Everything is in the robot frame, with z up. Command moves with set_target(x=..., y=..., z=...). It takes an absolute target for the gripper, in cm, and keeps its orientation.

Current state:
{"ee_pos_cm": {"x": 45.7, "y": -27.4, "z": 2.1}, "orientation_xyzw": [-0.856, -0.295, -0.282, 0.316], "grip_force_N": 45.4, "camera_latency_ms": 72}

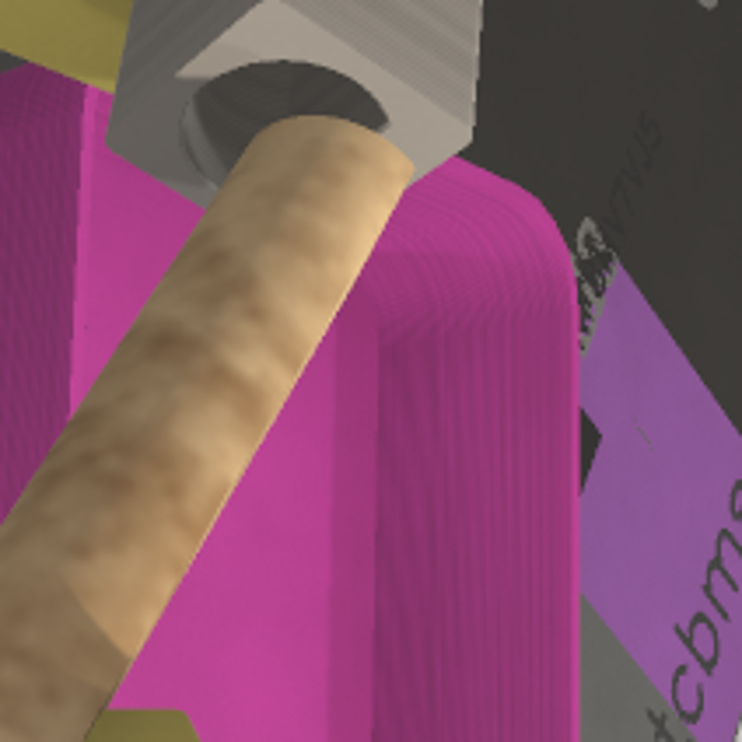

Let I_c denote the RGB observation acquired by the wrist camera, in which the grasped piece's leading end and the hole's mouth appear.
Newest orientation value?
[-0.856, -0.295, -0.282, 0.316]

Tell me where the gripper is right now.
{"x": 45.7, "y": -27.4, "z": 2.1}

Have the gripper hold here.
set_target(x=45.7, y=-27.4, z=2.1)
